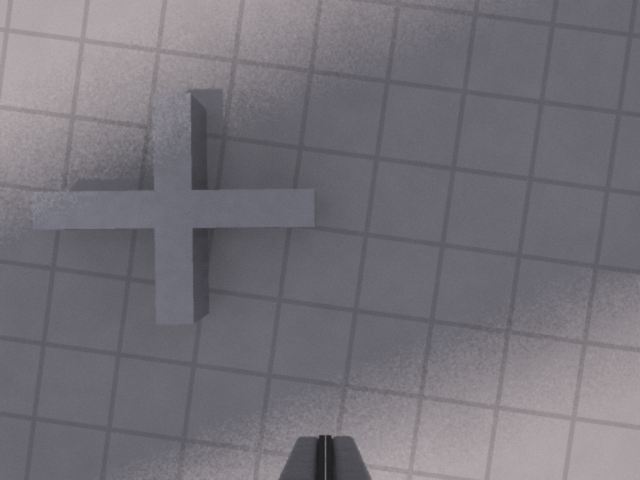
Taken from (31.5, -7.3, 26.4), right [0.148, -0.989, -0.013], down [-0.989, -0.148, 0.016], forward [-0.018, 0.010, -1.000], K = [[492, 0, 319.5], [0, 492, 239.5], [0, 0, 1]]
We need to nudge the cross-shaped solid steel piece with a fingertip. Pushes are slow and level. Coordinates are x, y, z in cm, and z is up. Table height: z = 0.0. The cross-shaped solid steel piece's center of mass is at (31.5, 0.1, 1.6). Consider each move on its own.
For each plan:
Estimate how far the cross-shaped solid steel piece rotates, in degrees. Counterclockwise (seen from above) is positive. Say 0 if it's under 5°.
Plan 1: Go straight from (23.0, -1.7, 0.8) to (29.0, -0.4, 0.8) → 0
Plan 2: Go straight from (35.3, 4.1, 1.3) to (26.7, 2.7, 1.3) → 43
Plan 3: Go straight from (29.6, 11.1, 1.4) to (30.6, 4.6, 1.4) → 0
